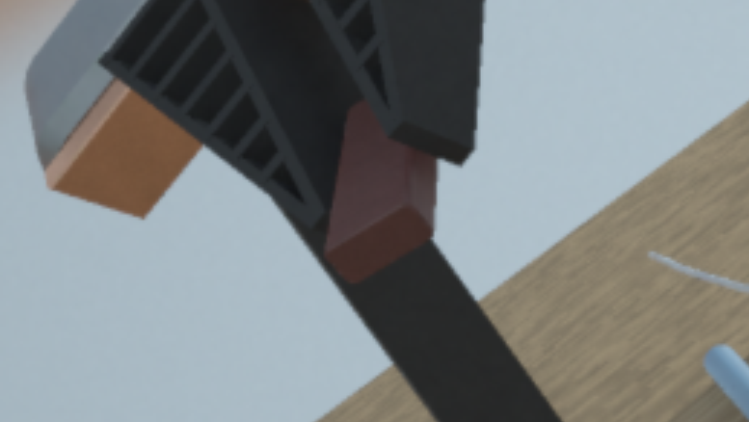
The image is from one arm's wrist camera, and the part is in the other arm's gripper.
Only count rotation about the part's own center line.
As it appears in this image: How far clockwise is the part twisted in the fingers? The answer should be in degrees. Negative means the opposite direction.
17.8
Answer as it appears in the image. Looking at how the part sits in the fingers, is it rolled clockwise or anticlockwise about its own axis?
Clockwise
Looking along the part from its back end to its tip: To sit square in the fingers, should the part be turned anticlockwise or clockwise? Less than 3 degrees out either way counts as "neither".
Clockwise
